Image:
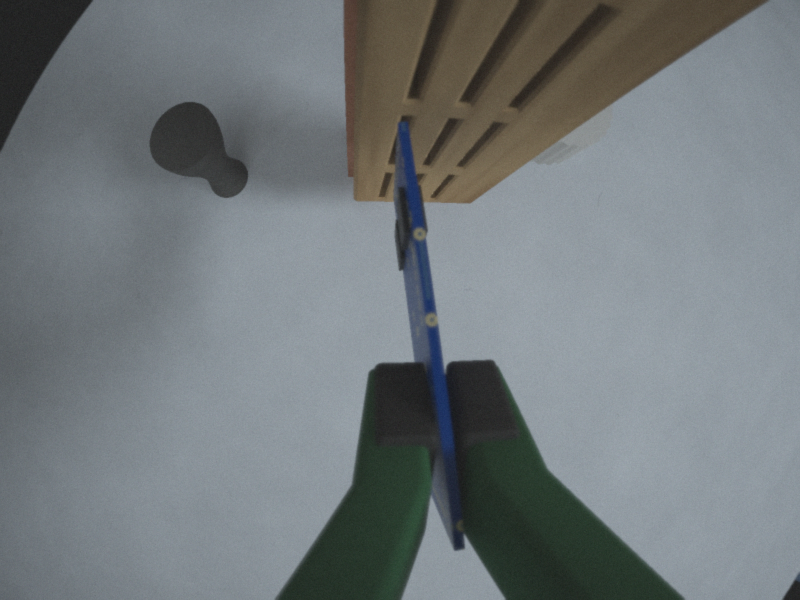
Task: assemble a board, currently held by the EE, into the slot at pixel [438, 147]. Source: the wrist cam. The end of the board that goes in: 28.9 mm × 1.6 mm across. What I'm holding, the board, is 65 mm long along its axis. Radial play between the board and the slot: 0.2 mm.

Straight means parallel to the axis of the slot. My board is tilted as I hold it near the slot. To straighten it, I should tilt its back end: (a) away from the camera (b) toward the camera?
a
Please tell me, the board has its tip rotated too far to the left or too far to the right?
Too far to the left.
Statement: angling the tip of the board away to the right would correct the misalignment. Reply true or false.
true
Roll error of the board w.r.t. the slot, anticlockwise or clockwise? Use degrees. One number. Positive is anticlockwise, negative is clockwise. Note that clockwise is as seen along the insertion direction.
+3
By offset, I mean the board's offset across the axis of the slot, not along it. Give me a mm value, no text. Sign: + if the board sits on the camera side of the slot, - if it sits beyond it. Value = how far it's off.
5.2
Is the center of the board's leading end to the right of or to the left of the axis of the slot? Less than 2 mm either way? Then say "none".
Left
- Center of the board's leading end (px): [399, 164]
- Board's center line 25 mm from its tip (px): [416, 293]
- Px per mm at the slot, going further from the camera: 1.6
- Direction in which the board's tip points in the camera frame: [-0.12, -0.98, 0.18]
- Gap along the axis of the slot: 5.3 mm
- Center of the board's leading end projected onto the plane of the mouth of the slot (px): [398, 139]
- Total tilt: 13°
